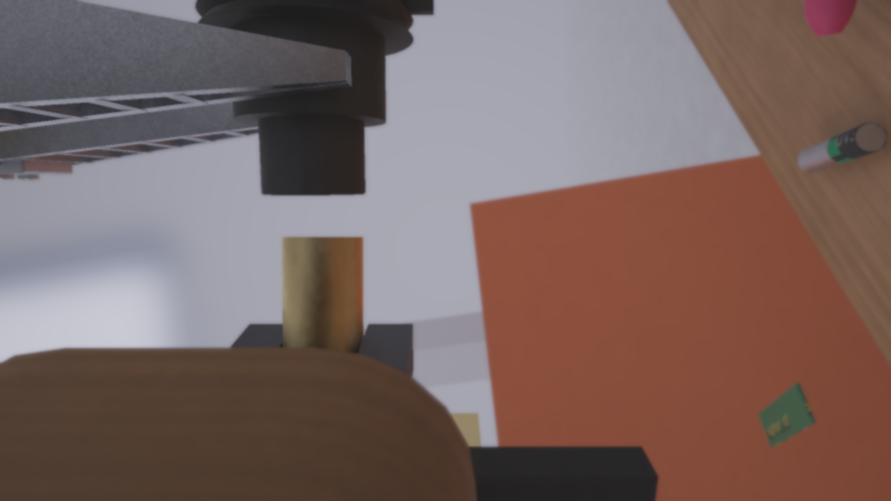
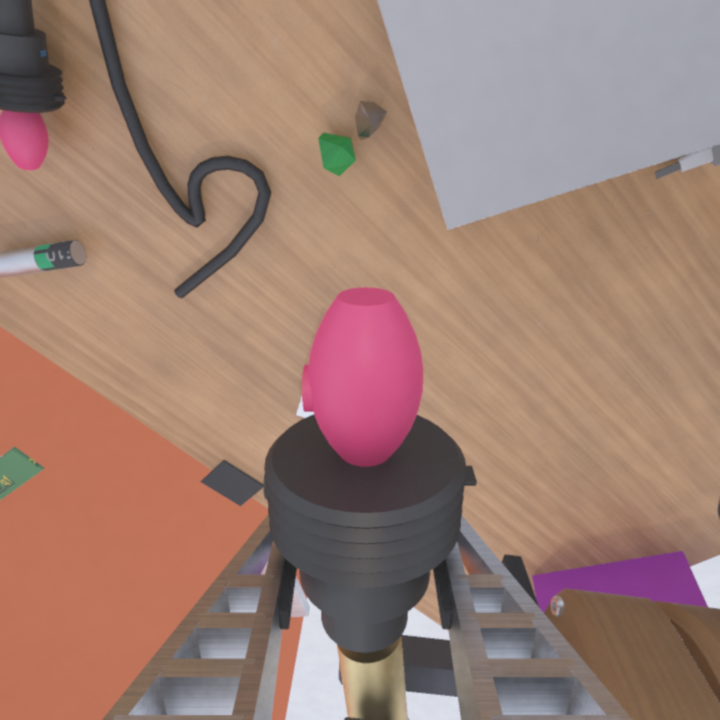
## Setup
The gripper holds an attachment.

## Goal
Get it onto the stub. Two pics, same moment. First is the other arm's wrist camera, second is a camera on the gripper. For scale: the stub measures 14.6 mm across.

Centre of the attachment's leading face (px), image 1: [314, 194]
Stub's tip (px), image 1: [323, 236]
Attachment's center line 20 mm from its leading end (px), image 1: [311, 82]
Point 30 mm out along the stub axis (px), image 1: [321, 72]
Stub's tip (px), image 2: [368, 633]
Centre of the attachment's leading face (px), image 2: [364, 614]
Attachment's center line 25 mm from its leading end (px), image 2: [364, 524]
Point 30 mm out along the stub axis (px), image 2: [356, 529]
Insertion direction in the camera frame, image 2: [0.09, 0.90, 0.42]
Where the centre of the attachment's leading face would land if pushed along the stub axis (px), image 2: [367, 639]
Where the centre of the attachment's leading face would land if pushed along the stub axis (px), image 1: [315, 236]
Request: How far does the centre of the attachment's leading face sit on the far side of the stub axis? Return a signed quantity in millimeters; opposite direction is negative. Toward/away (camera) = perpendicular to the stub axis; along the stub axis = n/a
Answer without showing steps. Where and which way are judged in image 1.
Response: 1
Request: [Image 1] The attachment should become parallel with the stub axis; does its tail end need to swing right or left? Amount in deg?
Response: 1° right
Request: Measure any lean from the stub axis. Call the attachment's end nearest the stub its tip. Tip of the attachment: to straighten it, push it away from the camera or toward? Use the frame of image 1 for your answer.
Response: Toward
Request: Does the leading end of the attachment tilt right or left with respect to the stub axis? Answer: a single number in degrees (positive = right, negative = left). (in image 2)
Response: -5
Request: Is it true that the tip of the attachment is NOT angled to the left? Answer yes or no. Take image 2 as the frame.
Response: no
